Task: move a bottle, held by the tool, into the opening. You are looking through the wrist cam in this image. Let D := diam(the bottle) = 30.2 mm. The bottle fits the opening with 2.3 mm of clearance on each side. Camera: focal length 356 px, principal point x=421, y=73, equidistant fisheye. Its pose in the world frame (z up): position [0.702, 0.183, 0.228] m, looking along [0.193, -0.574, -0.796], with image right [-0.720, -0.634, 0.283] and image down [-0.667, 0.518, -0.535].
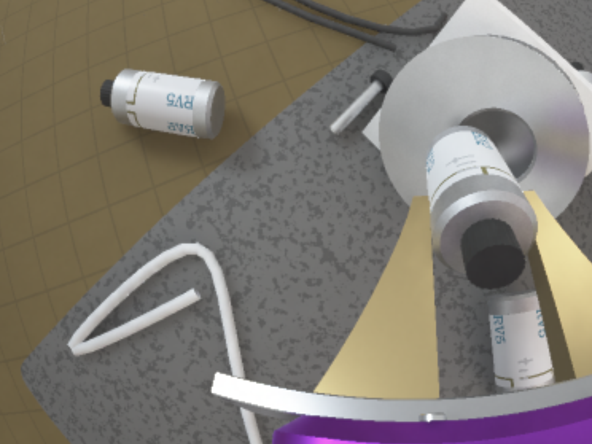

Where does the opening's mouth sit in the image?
x=494, y=149
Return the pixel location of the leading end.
x=460, y=157
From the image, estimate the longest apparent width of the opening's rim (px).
79
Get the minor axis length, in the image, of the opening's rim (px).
73
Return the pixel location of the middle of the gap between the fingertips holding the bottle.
x=473, y=199
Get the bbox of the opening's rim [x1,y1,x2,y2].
[455, 111, 533, 185]
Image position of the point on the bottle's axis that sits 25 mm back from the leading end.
x=469, y=183
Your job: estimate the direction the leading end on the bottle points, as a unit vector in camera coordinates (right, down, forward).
[-0.02, -0.15, 0.99]
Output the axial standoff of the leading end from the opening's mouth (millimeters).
6.7
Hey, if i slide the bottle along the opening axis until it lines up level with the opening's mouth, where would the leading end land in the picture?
x=464, y=152
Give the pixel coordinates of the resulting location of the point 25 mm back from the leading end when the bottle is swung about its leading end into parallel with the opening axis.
x=441, y=181
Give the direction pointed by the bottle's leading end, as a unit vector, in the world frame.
[0.31, -0.63, -0.71]
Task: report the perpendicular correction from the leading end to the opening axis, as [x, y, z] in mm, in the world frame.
[-8.4, -5.7, 8.7]
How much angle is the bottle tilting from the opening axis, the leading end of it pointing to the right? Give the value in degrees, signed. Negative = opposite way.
-23
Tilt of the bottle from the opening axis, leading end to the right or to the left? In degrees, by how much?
23° left
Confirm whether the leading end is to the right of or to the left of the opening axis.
Left
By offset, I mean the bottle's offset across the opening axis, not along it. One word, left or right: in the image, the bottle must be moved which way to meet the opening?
right
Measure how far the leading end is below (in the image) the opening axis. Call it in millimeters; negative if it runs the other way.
2.7
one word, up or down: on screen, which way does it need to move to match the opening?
up
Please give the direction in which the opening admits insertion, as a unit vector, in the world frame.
[0.00, -0.83, -0.55]
